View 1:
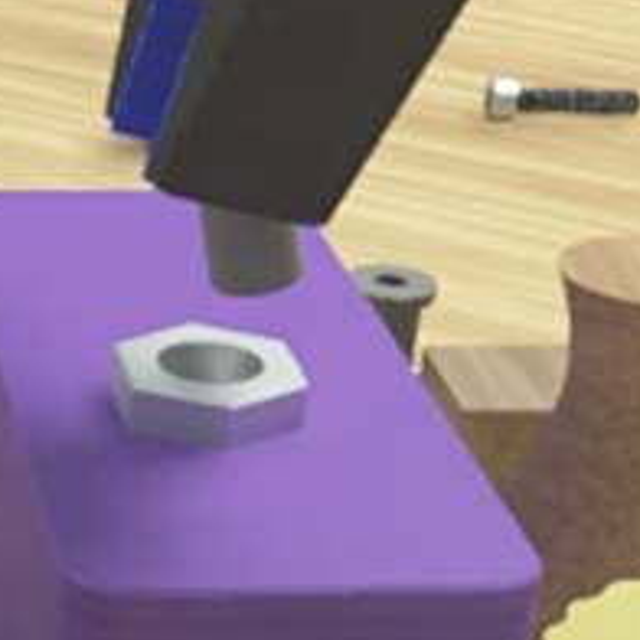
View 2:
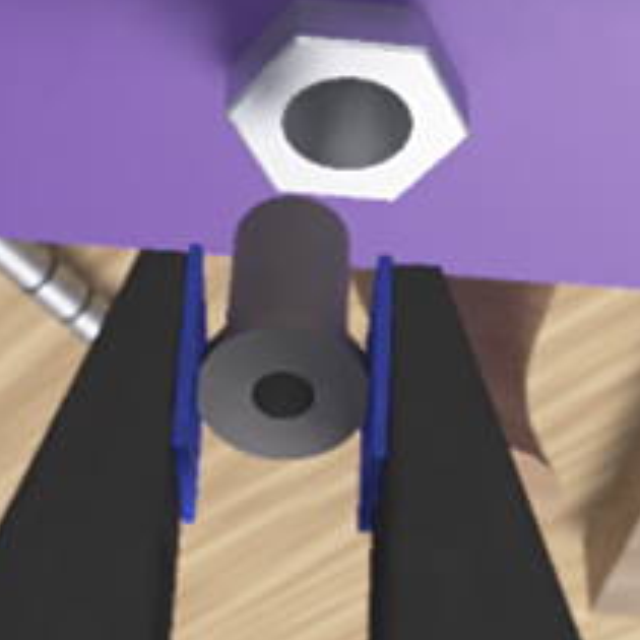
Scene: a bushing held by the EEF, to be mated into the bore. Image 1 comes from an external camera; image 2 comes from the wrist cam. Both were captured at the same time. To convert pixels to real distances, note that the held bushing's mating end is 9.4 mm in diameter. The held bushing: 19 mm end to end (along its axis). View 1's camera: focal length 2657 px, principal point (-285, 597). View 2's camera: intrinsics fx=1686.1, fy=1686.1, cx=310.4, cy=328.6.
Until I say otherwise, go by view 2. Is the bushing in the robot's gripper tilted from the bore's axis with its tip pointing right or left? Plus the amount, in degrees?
0.6° right
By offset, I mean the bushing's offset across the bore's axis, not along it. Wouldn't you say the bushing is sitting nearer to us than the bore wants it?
No
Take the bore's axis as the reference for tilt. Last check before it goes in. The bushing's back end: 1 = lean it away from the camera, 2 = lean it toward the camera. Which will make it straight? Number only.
1
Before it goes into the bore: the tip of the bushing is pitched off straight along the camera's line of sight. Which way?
Away from the lens
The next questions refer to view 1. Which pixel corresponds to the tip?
(256, 275)
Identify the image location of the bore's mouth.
(210, 362)
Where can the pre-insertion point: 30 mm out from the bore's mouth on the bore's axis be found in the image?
(240, 79)
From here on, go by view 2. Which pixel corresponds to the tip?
(292, 243)
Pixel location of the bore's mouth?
(347, 125)
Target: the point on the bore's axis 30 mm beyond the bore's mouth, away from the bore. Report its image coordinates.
(345, 419)
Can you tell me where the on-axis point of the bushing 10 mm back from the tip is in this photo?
(287, 320)
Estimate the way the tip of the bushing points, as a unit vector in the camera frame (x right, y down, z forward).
[0.03, -0.62, 0.78]
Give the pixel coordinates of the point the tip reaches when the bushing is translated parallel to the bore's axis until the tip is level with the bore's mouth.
(295, 143)
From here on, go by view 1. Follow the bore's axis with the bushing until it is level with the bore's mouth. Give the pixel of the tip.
(245, 378)
